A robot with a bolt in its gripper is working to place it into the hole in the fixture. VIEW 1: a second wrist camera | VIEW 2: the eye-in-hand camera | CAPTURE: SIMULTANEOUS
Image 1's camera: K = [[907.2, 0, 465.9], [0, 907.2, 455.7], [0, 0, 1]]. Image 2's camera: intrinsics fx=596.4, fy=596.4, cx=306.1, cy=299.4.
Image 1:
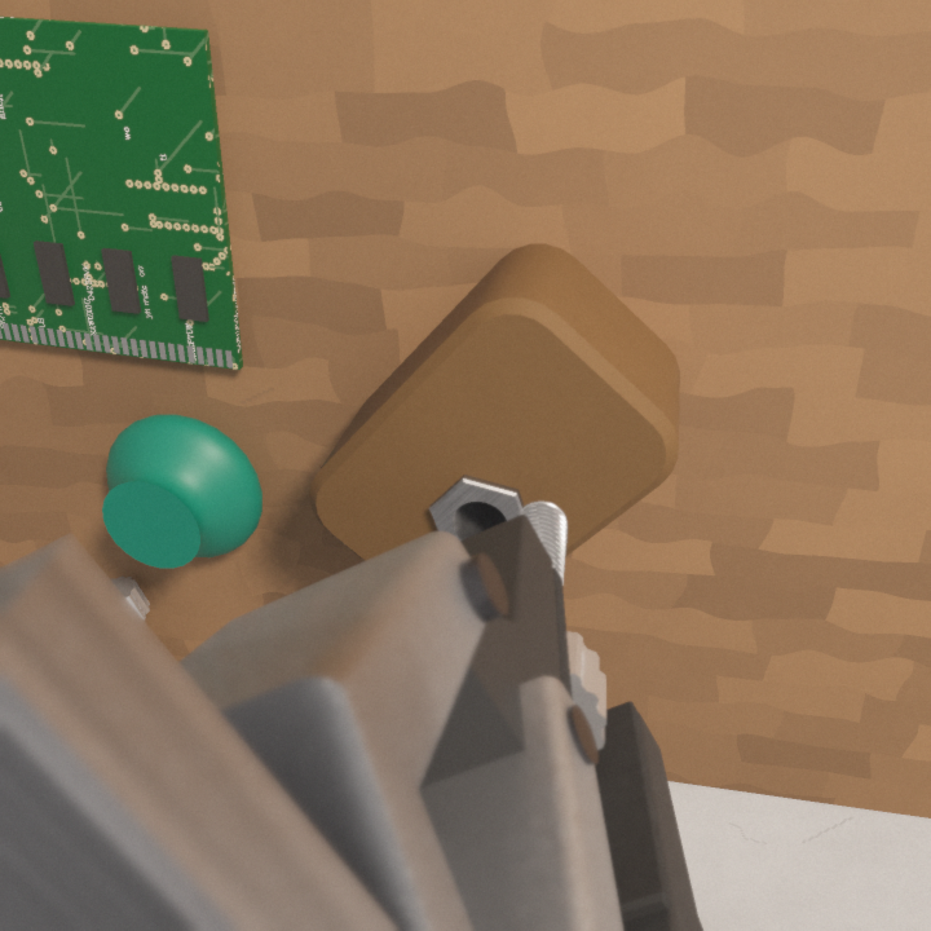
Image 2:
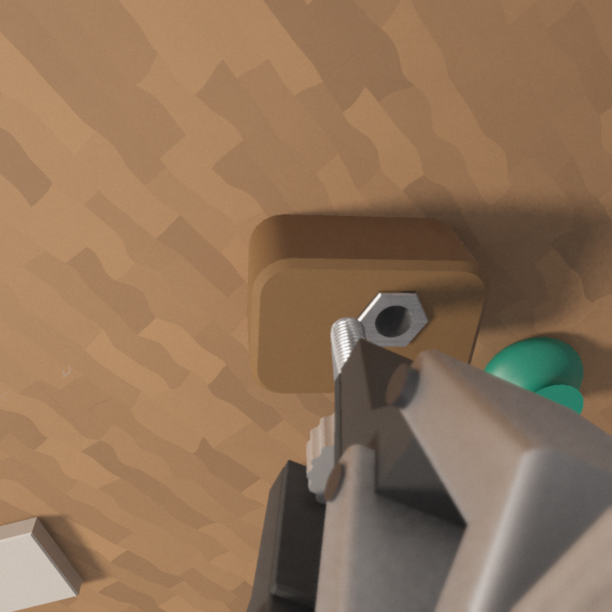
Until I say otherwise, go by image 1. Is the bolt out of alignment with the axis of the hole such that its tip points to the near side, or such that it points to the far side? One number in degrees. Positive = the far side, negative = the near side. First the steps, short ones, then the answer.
If it were straight, the bolt would be seen about 35° from end-on
It's seen about 30° from end-on
Its back end leans 35 - 30 = 5° to the near side, so its tip points to the far side
=> +5

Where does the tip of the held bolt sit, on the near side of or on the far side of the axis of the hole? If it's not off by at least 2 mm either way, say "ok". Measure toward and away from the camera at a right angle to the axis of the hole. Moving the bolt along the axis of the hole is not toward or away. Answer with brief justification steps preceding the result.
Image 1: tip at (541, 522), hole at (480, 525)
Image 2: tip at (347, 330), hole at (393, 321)
Let g be the gap along the axis, d the offset away from image 1's camera, and s the offset to the right in image 1
s ≈ 9.2 mm
In image 1 it looks -3.4 mm out along the axis: 0.6 g + 0.8 d - 0.04 s = -3.4
In image 2 it looks -10.3 mm across the axis (right is positive): 1.0 d - 0.02 s = -10.3
Solving: g = 8.4 mm, d = -10.1 mm
=> near side
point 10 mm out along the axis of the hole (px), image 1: (467, 561)
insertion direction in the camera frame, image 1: [0.21, -0.50, 0.84]
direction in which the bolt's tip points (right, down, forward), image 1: [0.14, -0.44, 0.89]
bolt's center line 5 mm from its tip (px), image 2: (349, 343)
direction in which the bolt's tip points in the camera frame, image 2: [-0.01, -0.51, 0.86]
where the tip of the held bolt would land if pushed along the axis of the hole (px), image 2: (341, 310)
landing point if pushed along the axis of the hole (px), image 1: (549, 492)

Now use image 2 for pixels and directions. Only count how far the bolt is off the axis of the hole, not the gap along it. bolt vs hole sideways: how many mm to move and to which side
10.9 mm, right
